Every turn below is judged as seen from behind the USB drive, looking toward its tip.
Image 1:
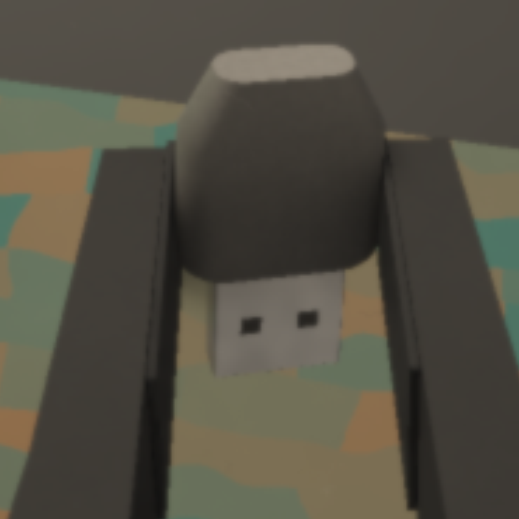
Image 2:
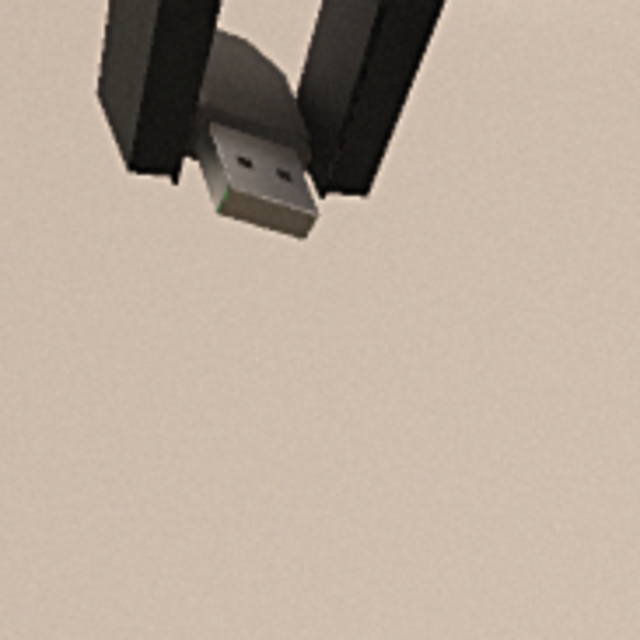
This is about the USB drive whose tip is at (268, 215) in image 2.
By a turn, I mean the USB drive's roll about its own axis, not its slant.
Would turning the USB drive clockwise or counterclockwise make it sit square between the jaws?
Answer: Clockwise
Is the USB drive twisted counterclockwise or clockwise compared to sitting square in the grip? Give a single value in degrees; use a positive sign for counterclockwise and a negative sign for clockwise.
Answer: 11.4
